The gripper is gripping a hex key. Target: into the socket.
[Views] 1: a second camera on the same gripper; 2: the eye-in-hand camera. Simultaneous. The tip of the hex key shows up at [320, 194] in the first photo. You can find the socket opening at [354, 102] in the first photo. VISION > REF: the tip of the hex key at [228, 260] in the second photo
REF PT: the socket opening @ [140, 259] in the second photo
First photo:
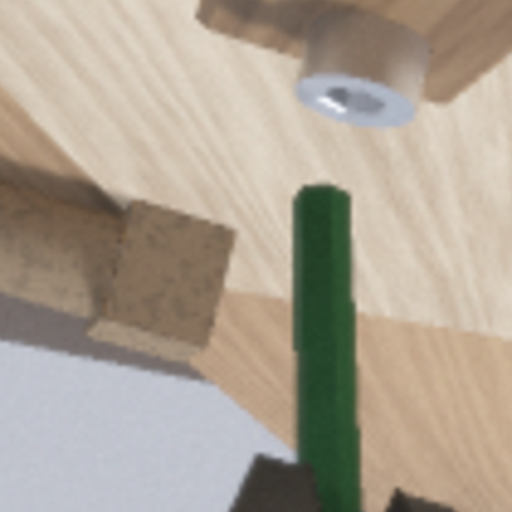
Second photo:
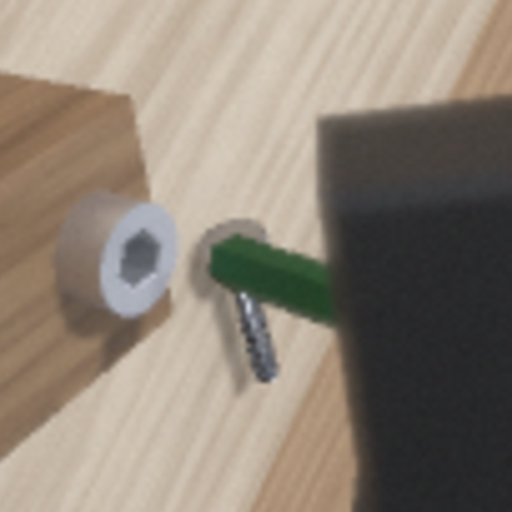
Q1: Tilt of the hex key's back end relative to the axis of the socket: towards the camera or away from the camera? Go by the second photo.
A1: Towards
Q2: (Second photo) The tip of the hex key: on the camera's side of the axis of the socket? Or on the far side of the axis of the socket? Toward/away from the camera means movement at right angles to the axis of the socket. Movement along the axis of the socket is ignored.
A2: Far side
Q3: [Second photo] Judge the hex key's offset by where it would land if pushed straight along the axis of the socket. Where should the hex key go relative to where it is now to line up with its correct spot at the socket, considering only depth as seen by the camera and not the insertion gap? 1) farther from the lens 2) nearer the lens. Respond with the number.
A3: 2
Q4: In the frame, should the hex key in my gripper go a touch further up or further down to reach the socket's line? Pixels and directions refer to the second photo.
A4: down
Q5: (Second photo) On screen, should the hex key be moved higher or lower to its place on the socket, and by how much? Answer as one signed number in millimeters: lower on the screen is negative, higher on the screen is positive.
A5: -2.4 mm
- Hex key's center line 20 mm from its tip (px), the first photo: [325, 365]
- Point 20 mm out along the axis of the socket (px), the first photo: [312, 279]
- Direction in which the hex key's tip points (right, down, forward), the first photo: [0.01, -0.89, 0.46]
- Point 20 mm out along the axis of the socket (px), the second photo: [280, 296]
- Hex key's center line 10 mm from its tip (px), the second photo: [279, 278]
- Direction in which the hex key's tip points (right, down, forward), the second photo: [-0.63, -0.06, 0.77]
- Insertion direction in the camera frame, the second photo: [-0.84, -0.11, 0.53]
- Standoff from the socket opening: 9.7 mm
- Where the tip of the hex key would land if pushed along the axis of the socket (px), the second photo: [163, 243]
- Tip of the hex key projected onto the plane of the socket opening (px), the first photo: [340, 112]
